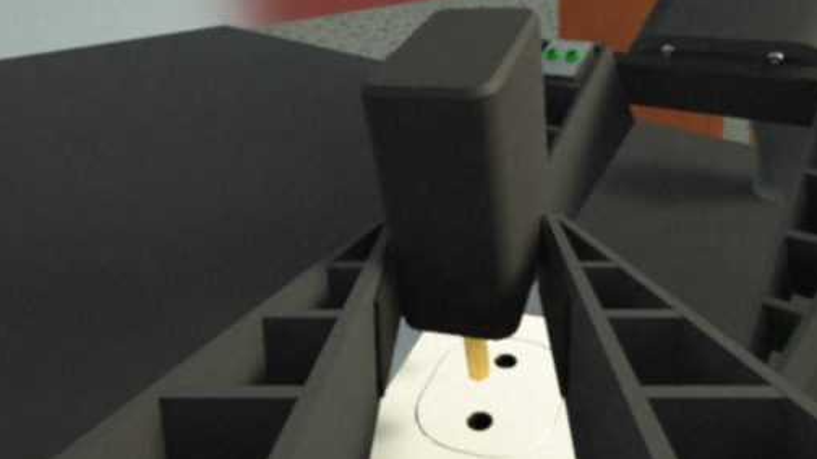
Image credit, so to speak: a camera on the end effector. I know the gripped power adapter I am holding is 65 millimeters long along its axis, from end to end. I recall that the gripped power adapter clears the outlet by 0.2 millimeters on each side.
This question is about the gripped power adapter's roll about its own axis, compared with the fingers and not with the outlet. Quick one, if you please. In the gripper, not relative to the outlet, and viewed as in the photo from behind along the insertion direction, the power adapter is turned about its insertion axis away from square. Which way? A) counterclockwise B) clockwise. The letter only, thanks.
B
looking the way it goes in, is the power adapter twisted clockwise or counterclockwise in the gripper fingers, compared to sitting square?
clockwise
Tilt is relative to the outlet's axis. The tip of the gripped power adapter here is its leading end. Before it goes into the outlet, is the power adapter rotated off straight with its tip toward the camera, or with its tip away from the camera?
It's rotated with its tip away from the camera.
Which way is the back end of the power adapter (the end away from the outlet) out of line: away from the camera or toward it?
Toward it
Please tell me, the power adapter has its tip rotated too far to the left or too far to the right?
Too far to the right.
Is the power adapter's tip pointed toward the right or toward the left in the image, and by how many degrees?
Toward the right, 3°
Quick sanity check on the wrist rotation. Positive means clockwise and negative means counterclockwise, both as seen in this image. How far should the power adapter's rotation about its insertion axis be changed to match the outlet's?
2°
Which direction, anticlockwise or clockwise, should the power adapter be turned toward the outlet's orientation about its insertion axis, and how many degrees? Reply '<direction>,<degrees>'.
clockwise,2
